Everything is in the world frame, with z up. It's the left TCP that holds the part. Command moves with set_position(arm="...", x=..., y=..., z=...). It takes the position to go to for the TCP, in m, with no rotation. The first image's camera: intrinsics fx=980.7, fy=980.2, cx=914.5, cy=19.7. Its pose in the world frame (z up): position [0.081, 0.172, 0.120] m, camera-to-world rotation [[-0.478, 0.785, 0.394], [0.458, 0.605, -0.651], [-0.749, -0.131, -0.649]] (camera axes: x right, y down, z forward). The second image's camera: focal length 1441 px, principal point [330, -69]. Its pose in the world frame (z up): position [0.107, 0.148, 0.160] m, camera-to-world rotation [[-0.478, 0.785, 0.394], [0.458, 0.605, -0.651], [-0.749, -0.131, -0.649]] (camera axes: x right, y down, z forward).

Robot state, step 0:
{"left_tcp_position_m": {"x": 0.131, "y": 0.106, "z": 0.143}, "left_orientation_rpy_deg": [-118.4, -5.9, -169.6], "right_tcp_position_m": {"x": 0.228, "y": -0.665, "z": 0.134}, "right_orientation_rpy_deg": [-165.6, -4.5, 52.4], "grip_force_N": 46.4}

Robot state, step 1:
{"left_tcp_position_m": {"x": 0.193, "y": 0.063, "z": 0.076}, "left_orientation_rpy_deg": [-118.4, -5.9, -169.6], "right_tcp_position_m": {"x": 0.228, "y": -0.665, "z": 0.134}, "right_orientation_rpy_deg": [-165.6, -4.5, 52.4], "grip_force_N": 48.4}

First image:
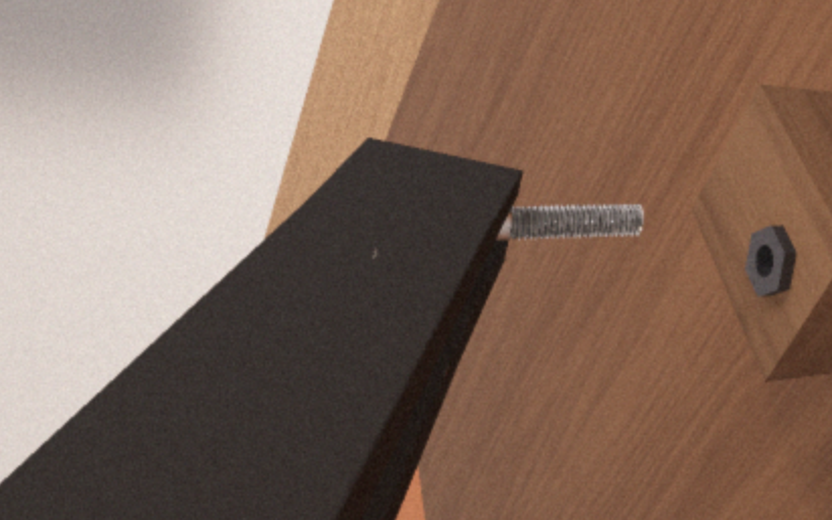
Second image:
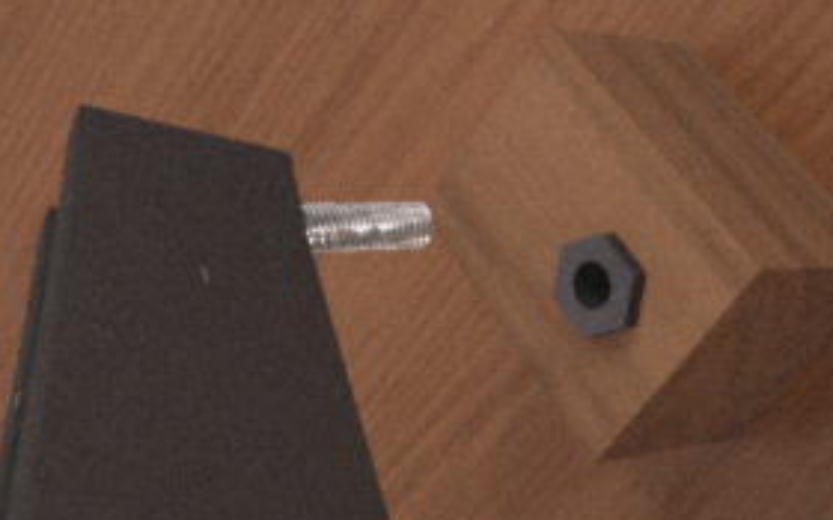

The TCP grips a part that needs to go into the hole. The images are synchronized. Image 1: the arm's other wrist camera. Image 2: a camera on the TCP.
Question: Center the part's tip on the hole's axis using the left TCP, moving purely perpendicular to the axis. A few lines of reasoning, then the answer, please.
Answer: Now at {"x": 0.193, "y": 0.063, "z": 0.076}
Move by {"x": -0.002, "y": 0.011, "z": 0.000}
x: 0.193 - 0.002 = 0.191
y: 0.063 + 0.011 = 0.074
z: 0.076 + 0.000 = 0.076
Answer: set_position(arm="left", x=0.191, y=0.074, z=0.076)

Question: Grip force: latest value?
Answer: 48.4 N

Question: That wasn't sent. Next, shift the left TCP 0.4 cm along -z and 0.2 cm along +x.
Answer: set_position(arm="left", x=0.195, y=0.063, z=0.072)
